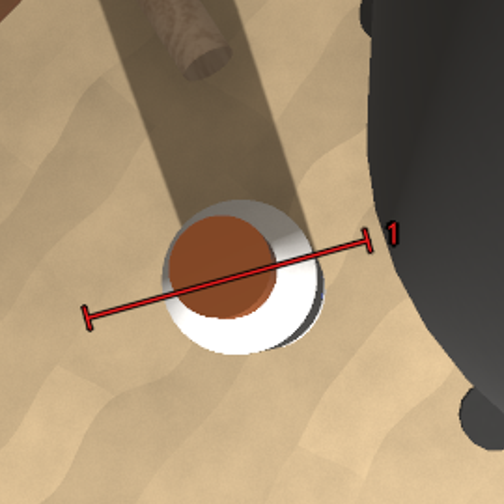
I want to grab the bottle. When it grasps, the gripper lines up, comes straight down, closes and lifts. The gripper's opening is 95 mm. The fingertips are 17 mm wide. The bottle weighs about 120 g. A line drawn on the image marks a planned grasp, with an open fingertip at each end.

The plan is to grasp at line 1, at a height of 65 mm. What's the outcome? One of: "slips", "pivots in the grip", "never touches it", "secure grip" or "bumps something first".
secure grip
